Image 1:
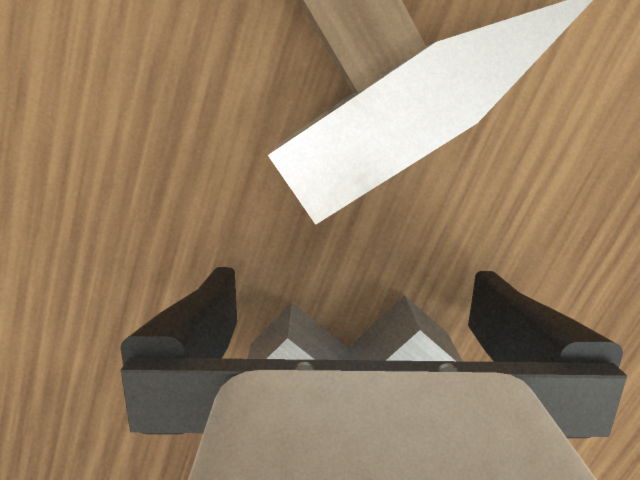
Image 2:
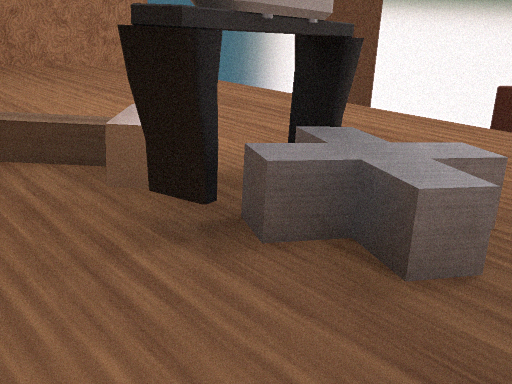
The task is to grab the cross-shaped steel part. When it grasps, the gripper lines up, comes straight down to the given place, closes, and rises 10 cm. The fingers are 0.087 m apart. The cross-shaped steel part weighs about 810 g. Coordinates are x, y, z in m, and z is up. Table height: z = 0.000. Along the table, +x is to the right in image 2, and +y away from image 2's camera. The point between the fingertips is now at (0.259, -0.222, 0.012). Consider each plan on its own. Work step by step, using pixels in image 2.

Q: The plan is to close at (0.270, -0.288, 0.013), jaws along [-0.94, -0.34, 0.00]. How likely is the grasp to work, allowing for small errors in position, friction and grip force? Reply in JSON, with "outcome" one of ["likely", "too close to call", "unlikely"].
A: Open fingertips: (140, 239) and (429, 216)
Their height above the table: 0.013 m
Way in: a finger hits the cross-shaped steel part at (469, 183).
Answer: {"outcome": "unlikely"}

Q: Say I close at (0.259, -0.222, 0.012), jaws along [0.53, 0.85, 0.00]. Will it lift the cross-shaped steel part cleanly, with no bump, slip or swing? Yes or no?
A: Open fingertips: (189, 192) and (308, 151)
Their height above the table: 0.012 m
Way in: clear.
The fingers overlap it by 0.015 m from their tips.
They meet a corner or a slope.
That's too steep for friction to hold.
Answer: No
